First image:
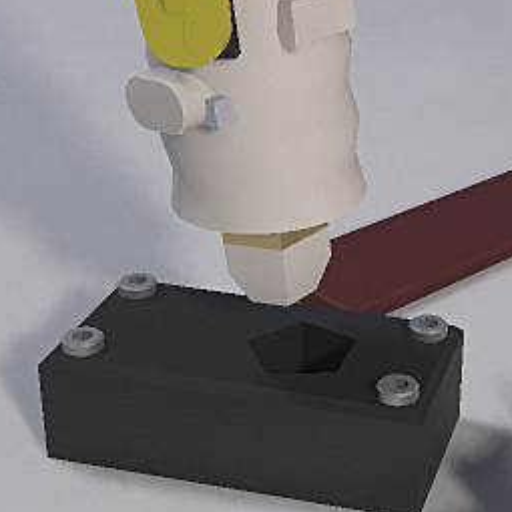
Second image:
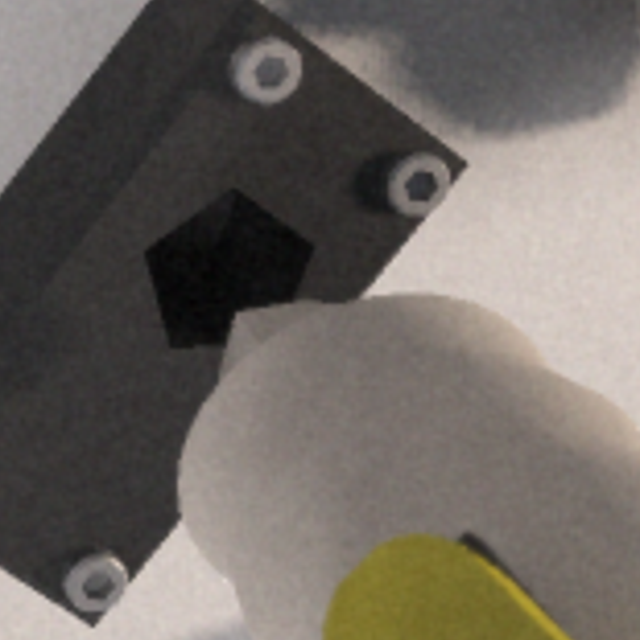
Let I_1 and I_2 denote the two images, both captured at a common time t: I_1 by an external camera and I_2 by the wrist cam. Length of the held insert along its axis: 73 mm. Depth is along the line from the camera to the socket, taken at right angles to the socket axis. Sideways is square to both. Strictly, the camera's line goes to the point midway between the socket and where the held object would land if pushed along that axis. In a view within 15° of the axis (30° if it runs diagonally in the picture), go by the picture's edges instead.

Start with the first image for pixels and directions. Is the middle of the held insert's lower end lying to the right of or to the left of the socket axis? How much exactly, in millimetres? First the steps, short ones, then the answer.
Leading end at [282, 290], socket at [301, 348]
Gap along the axis ≈ 11.4 mm
Pushed straight in, it lands at [283, 350]
Its miss has a component of 18.8 px to the left
Scale that way ≈ 5.9 px/mm
Offset = 18.8 / 5.9 = 3.2 mm
So: left, 3.2 mm
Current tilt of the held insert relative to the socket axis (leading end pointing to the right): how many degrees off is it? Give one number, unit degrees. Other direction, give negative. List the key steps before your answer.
Leading end at [282, 290]
30 mm back along its center line: [259, 123]
If it were straight, that would be at [280, 122]
The difference has a component of 21.0 px to the left
At about 6.43 px/mm, that's 21.0 / 6.43 = 3.3 mm
Its tail end leans asin(3.3 / 30) = 6° that way, so its leading end points to the right
So: +6
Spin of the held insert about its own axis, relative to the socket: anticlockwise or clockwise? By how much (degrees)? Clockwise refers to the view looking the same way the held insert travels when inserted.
clockwise, 26°
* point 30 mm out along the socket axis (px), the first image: [301, 188]
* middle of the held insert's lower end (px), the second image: [272, 348]
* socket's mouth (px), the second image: [227, 275]
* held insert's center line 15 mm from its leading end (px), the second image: [349, 434]
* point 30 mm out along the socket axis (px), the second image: [391, 403]
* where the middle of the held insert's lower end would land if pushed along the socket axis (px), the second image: [219, 304]
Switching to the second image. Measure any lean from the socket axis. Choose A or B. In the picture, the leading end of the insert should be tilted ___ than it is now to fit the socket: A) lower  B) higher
A
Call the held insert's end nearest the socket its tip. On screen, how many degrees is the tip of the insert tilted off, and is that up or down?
6°, up
